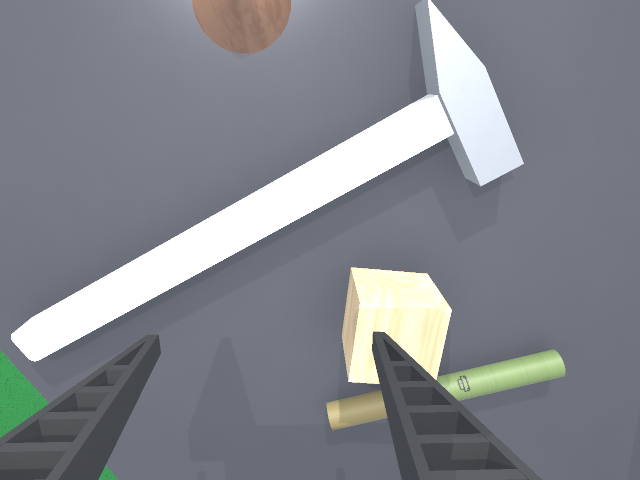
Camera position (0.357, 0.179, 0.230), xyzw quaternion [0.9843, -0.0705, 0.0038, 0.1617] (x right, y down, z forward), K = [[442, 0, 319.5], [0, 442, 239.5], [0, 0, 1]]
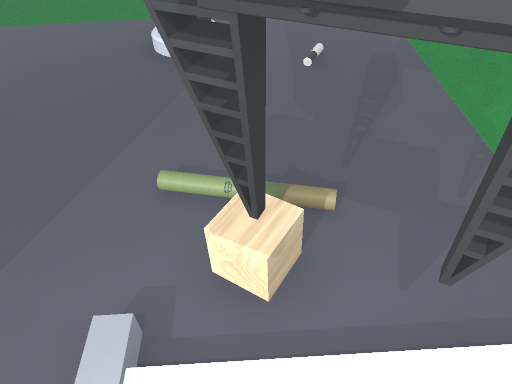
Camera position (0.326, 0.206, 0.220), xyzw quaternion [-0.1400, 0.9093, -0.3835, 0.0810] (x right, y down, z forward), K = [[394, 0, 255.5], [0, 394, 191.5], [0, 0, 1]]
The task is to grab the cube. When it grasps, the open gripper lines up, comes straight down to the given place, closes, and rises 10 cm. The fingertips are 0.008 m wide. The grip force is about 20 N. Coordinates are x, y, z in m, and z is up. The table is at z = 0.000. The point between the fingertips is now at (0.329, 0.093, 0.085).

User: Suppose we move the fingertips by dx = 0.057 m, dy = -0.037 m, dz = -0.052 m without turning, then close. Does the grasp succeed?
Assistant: Yes.
